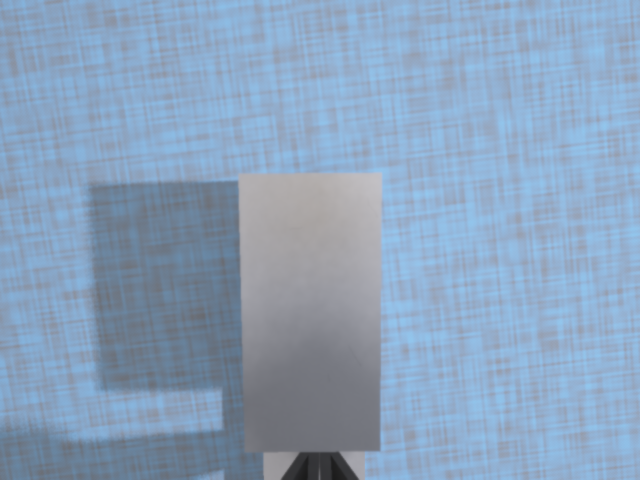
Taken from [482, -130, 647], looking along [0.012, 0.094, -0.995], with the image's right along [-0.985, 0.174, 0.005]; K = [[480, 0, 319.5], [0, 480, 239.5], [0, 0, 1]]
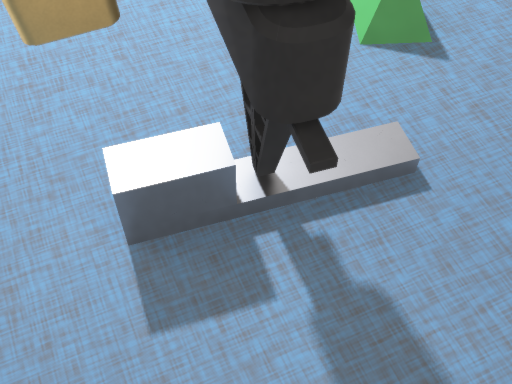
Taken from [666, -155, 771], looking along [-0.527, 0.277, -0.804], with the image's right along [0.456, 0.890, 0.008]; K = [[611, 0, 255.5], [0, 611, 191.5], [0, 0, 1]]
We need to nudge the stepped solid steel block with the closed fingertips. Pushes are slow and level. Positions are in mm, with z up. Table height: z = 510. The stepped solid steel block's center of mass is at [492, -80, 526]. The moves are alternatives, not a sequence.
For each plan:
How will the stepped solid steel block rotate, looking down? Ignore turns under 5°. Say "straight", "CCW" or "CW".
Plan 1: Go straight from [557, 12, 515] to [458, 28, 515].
CCW
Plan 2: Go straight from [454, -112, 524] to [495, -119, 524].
CCW
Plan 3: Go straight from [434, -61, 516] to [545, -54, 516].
CW
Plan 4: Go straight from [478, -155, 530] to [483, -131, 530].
straight
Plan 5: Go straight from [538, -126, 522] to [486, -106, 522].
CW
